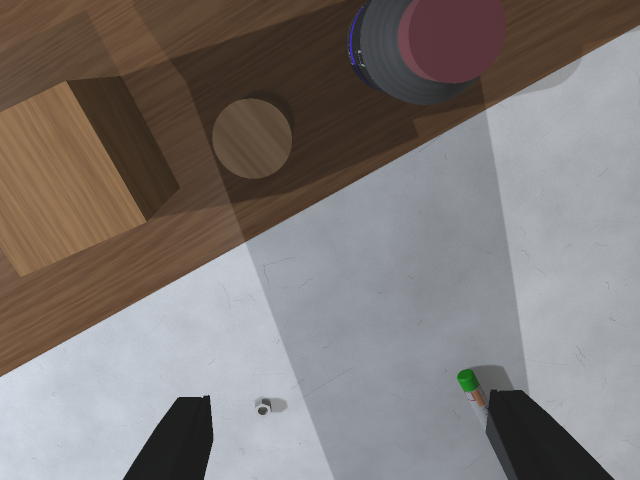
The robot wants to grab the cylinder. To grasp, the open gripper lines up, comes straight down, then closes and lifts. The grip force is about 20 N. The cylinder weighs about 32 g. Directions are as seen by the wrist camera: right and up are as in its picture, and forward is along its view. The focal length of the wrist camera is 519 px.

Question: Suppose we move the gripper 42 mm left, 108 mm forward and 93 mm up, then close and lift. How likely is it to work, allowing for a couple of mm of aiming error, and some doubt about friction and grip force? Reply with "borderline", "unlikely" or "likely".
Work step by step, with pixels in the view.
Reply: Open fingertips: (169, 133) and (320, 131)
Their height above the table: 36 mm
Way in: clear.
The fingers overlap it by 29 mm from their tips.
Width at the pads: 31 mm
Once gripped, the pads press on it head-on.
Weight: about 32 g
Center of mass: (259, 129), 1 mm horizontally from the middle of where it's gripped
The pads can hold that.
Answer: likely

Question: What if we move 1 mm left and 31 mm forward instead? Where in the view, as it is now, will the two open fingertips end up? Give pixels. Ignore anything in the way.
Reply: (228, 382) and (451, 378)
